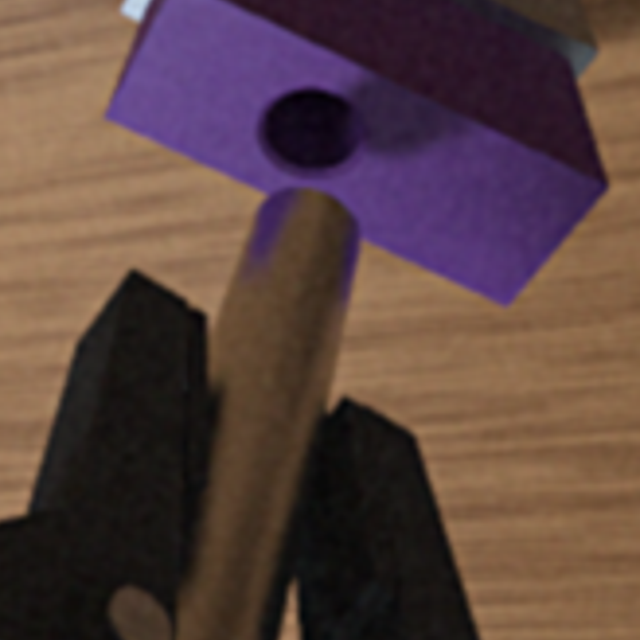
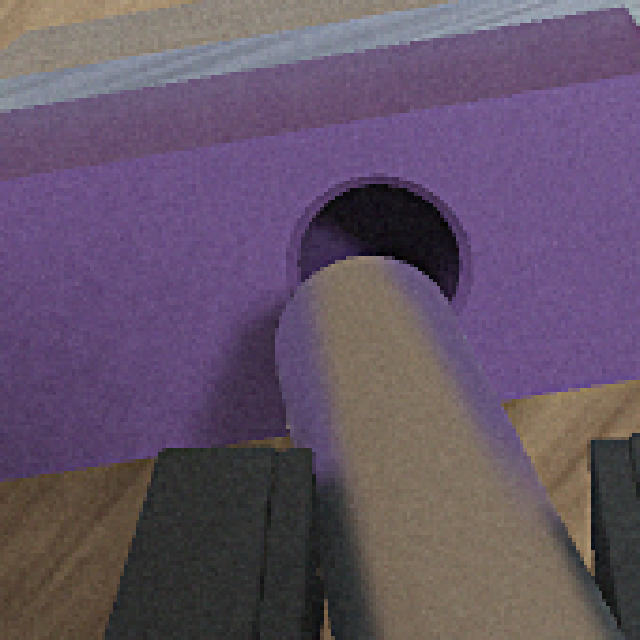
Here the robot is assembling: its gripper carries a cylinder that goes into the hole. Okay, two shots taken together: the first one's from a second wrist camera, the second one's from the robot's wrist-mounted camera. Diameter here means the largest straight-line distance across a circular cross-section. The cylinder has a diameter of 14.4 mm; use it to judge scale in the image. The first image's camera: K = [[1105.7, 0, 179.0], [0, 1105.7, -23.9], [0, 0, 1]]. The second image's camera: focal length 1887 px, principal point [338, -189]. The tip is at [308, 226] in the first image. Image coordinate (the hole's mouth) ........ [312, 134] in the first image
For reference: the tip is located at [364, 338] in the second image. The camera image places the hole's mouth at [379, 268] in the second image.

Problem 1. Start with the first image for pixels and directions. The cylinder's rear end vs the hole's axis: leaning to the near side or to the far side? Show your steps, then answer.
If it were straight, the cylinder would be seen about 39° from end-on
It's seen about 35° from end-on
Its rear end leans 39 - 35 = 4° to the near side, so its tip points to the far side
Answer: Near side
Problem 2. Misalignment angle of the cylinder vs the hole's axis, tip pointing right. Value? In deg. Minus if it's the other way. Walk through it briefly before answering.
Tip at [308, 226]
50 mm back along its center line: [219, 534]
If it were straight, that would be at [282, 579]
The difference has a component of 65.7 px left
At about 11.02 px/mm, that's 65.7 / 11.02 = 6.0 mm
Its rear end leans asin(6.0 / 50) = 7° that way, so its tip points right
Answer: 7
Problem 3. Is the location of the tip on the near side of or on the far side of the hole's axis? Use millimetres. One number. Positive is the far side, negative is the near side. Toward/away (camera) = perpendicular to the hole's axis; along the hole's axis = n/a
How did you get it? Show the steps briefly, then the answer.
The first image: tip at [308, 226], hole at [312, 134]
The second image: tip at [364, 338], hole at [379, 268]
Let g be the gap along the axis, d the offset away from the first image's camera, and s the offset to the right in the first image
s ≈ 0.5 mm
In the first image it looks 12.0 mm out along the axis: 0.57 g + 0.82 d = 12.0
In the second image it looks 5.4 mm out along the axis: 0.28 g - 0.75 d + 0.59 s = 5.4
Solving: g = 20.1 mm, d = 0.7 mm
Answer: 0.7
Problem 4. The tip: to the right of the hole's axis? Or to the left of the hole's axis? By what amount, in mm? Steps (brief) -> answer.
Tip at [308, 226], hole at [312, 134]
Gap along the axis ≈ 20.0 mm
Pushed straight in, it lands at [315, 138]
Its miss has a component of 3.1 px right
Scale that way ≈ 6.84 px/mm
Offset = 3.1 / 6.84 = 0.5 mm
Answer: Right, 0.5 mm
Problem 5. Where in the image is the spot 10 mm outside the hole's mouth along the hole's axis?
[309, 175]
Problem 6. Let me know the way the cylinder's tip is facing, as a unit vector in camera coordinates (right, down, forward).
[0.27, -0.36, 0.89]
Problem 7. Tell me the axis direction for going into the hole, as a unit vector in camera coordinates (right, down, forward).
[0.15, -0.45, 0.88]
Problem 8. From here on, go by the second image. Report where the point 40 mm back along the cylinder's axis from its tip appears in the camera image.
[445, 567]
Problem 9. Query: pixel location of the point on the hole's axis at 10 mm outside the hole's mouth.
[376, 303]
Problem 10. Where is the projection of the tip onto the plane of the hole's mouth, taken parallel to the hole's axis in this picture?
[370, 264]
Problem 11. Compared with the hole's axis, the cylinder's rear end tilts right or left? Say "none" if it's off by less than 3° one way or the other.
Right
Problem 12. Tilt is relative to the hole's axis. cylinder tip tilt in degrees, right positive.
-8
